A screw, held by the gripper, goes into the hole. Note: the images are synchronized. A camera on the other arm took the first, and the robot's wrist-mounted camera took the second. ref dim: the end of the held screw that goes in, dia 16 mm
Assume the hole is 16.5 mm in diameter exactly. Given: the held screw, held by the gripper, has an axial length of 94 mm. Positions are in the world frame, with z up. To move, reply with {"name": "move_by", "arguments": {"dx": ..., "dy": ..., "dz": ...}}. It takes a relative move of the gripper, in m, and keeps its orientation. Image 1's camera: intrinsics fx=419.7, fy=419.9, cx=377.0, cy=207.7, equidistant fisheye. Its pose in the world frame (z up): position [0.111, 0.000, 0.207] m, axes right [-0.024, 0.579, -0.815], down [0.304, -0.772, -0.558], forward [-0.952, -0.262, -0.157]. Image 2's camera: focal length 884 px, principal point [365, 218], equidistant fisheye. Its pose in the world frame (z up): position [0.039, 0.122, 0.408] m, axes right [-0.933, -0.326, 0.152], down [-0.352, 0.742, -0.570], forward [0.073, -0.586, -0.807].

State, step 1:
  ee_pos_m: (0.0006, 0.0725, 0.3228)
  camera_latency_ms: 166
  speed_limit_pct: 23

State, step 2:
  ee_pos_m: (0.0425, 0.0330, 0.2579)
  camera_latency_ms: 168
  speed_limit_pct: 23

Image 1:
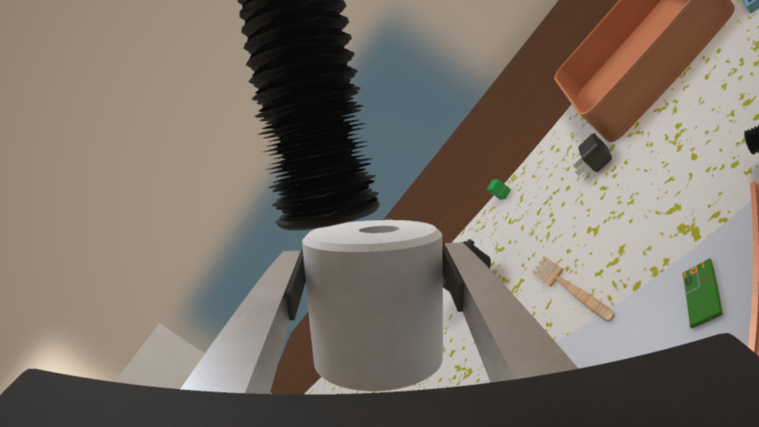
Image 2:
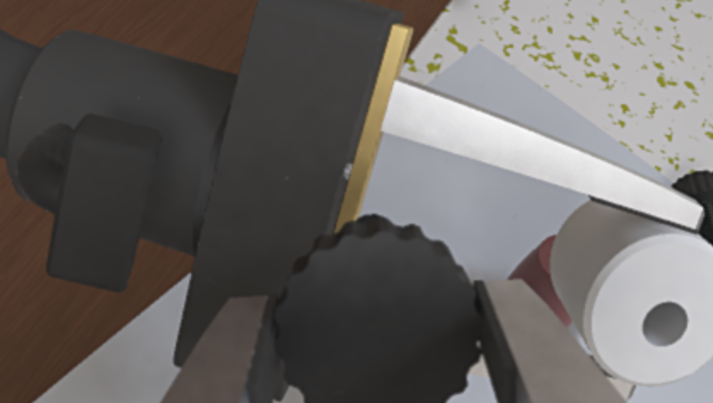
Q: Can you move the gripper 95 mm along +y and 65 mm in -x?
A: {"name": "move_by", "arguments": {"dx": -0.0650, "dy": 0.0950, "dz": 0.0000}}

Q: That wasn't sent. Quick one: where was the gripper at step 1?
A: (0.0006, 0.0725, 0.3228)

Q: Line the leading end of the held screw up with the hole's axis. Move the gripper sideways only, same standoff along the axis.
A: {"name": "move_by", "arguments": {"dx": -0.1035, "dy": -0.0129, "dz": -0.0145}}
